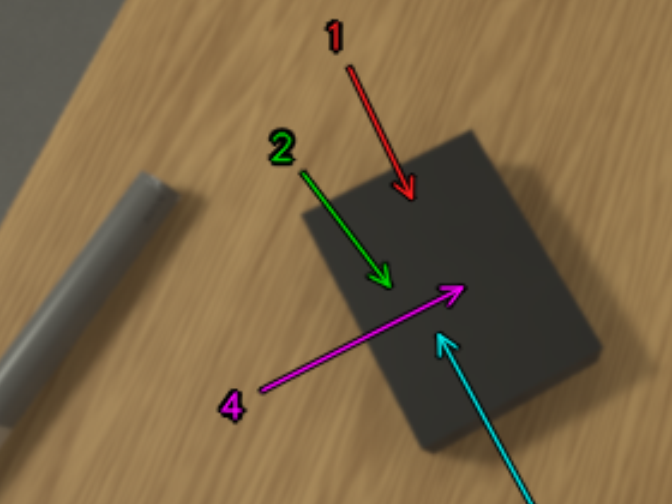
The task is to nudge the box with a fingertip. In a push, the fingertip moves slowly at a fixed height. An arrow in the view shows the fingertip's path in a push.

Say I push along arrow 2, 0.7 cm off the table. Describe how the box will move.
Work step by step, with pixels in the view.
The push goes from (303, 173) to (388, 285).
In the view, it goes mostly down.
The center of mass is at (452, 290). Projected to the push's height, it's at (454, 294).
The push's line passes left of the center of mass.
Pushing down, left of the center of mass, turns it counterclockwise.
Answer: It slides, and turns counterclockwise by about 15° (seen from above).
